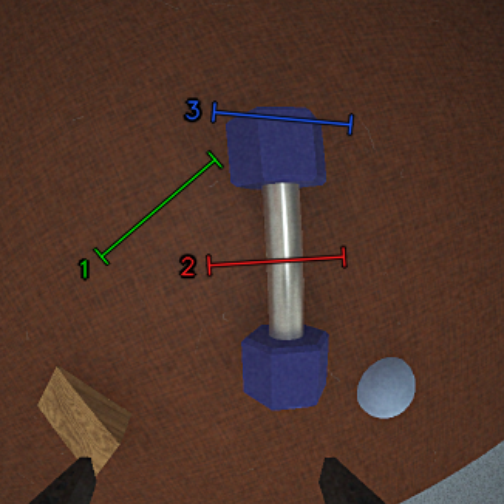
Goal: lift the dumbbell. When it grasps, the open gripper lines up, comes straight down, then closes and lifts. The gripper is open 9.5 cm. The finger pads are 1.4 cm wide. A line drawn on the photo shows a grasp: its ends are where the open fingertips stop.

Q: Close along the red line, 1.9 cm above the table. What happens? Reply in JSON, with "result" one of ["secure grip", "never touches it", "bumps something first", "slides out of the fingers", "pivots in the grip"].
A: {"result": "secure grip"}
